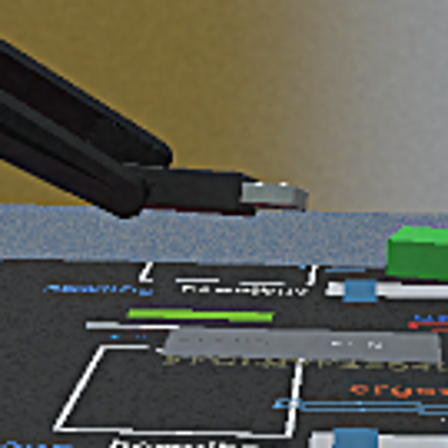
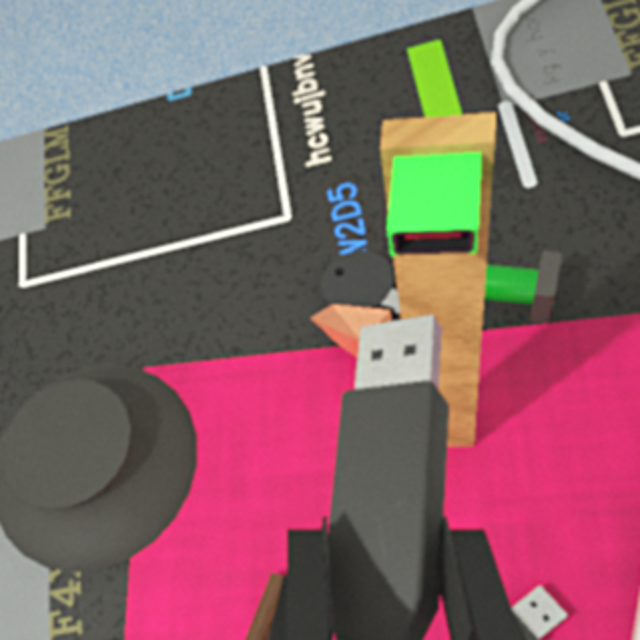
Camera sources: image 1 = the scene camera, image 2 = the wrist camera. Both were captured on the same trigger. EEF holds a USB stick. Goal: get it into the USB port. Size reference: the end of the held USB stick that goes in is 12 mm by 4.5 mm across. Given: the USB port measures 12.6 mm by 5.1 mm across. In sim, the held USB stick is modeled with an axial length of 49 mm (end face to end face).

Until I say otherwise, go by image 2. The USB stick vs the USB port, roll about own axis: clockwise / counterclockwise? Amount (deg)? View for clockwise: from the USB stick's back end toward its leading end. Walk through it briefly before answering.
Across its leading end, its midline runs from [365, 332] to [438, 320]
Matched to the USB port, that would run from [362, 327] to [440, 326]
So it's rolled about 17° counterclockwise
Answer: Counterclockwise, 17°
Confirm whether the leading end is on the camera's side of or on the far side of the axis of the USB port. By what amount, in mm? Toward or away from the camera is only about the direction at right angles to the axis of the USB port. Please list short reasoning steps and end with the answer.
Image 2: leading end at [400, 326], USB port at [432, 242]
Image 1: leading end at [300, 198], USB port at [394, 250]
Let g be the gap along the axis, d the offset away from image 2's camera, and s the offset to the right in image 2
s ≈ -4.2 mm
In image 2 it looks 12.7 mm out along the axis: 0.8 g + 0.6 d + 0.01 s = 12.7
In image 1 it looks -9.7 mm across the axis (down is positive): 0.96 d + 0.29 s = -9.7
Solving: g = 22.6 mm, d = -8.8 mm
Answer: Camera's side, 8.8 mm
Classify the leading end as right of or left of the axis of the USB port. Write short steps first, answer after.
Leading end at [400, 326], USB port at [432, 242]
Gap along the axis ≈ 22.4 mm
Pushed straight in, it lands at [409, 208]
Its miss has a component of 25.1 px left
Scale that way ≈ 5.93 px/mm
Offset = 25.1 / 5.93 = 4.2 mm
Answer: Left
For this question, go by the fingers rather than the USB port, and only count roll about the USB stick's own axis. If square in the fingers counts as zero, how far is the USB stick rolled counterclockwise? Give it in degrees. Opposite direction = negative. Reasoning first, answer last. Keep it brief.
Across its leading end, its midline runs from [365, 332] to [438, 320]
Square in the fingers, that would run from [362, 323] to [439, 330]
So it's rolled about 29° counterclockwise
Answer: 29
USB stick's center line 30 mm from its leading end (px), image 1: [173, 189]
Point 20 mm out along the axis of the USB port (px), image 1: [305, 243]
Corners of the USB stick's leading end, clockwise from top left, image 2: [359, 325], [433, 313], [442, 328], [370, 339]
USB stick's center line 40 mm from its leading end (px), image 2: [381, 579]
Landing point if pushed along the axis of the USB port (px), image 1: [398, 205]
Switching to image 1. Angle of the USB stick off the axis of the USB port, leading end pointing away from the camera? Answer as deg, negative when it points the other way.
0
